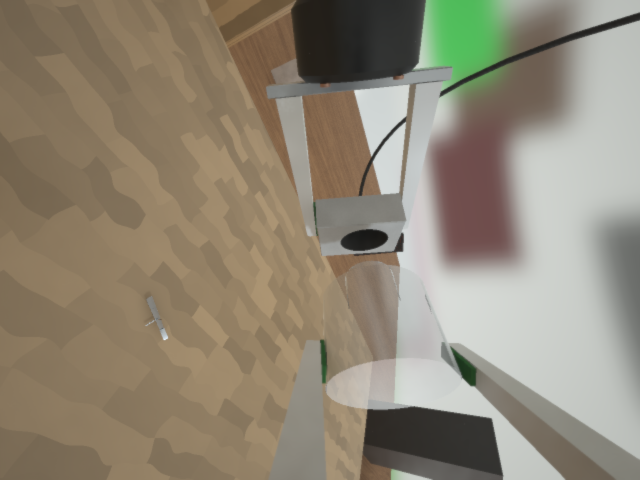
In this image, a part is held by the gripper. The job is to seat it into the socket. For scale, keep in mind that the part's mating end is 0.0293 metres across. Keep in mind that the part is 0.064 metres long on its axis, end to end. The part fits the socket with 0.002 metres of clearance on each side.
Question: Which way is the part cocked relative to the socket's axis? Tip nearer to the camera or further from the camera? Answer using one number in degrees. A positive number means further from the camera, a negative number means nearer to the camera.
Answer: 21
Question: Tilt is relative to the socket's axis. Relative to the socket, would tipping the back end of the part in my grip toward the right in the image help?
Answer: No
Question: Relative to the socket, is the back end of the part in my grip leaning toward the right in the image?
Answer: Yes
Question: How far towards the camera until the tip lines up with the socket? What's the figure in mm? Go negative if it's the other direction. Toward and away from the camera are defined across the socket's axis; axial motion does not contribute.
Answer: -8.9
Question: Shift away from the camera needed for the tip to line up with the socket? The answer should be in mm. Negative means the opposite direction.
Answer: 8.9
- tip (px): (368, 276)
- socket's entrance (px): (364, 241)
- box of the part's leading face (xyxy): [346, 260, 390, 290]
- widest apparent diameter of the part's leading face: 45 px
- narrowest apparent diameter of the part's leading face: 29 px
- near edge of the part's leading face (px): (365, 261)
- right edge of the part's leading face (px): (390, 272)
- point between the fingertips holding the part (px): (382, 347)
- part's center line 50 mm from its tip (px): (385, 356)
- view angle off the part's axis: 50°
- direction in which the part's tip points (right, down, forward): [-0.01, -0.66, 0.76]
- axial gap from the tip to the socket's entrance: 29.2 mm
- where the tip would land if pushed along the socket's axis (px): (362, 235)
